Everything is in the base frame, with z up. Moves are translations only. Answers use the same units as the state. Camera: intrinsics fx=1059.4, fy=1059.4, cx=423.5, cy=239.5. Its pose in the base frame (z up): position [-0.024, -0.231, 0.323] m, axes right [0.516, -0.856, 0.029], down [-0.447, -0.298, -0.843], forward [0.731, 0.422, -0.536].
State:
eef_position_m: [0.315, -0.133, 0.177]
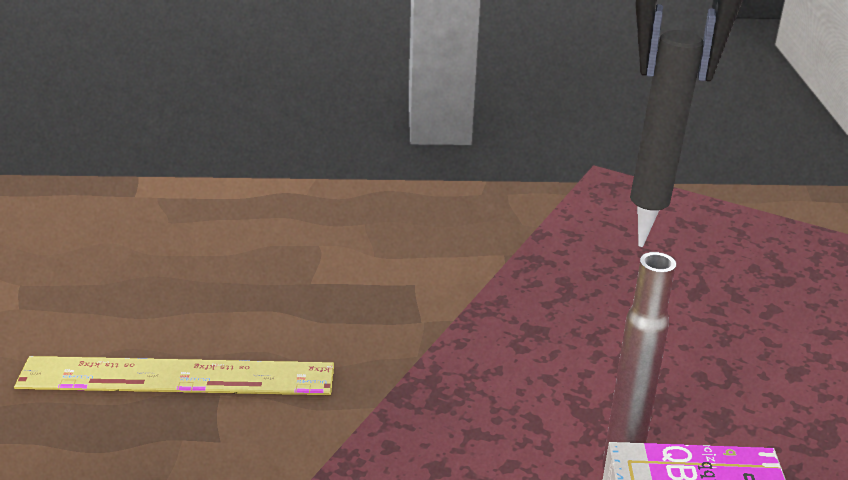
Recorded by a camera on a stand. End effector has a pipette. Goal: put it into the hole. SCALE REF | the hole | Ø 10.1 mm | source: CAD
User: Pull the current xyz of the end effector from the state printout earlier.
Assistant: [0.315, -0.133, 0.177]
